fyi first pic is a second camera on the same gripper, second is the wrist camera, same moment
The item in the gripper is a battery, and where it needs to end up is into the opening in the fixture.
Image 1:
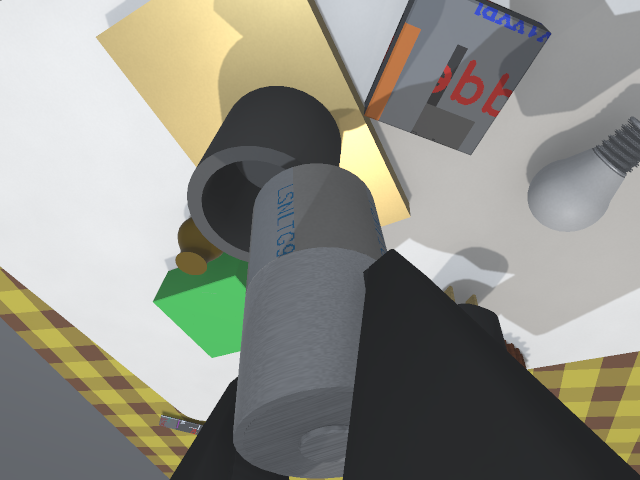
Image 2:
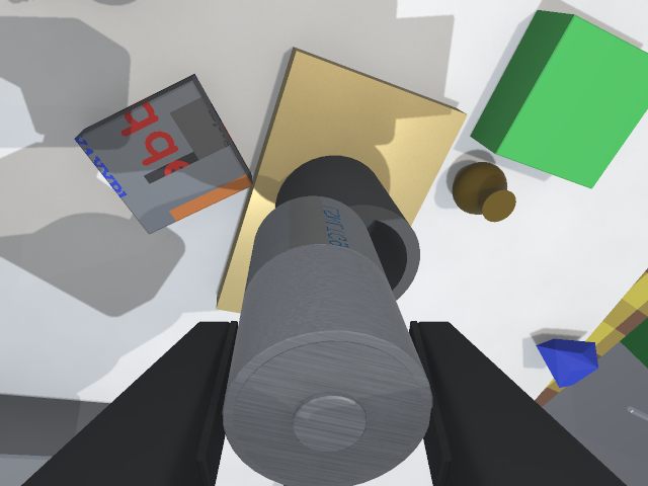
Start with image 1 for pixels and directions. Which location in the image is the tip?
[314, 215]

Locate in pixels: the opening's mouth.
[259, 211]

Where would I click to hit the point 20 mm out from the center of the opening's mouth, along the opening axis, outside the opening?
[243, 259]

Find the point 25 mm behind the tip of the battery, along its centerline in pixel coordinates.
[320, 282]

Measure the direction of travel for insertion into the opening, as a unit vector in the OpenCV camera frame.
[0.10, -0.65, 0.76]

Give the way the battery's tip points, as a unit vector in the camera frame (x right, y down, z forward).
[-0.06, -0.65, 0.75]

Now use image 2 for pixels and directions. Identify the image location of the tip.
[312, 251]

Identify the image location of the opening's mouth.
[354, 267]

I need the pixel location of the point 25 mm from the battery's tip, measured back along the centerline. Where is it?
[317, 298]

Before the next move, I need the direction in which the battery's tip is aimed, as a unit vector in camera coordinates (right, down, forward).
[-0.07, -0.41, 0.91]

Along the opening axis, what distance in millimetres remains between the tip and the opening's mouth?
4.4 mm

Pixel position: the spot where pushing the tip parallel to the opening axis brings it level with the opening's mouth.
[310, 243]

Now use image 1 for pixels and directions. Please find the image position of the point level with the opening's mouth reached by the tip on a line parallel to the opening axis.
[316, 205]

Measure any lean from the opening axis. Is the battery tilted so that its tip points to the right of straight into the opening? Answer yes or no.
no

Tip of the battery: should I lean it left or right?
Right.

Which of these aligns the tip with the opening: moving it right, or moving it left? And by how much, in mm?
14.9 mm left

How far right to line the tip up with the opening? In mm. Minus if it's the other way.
-14.9

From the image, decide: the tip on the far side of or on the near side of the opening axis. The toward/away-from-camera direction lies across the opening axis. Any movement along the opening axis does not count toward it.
Near side

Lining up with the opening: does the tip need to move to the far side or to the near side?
Far side
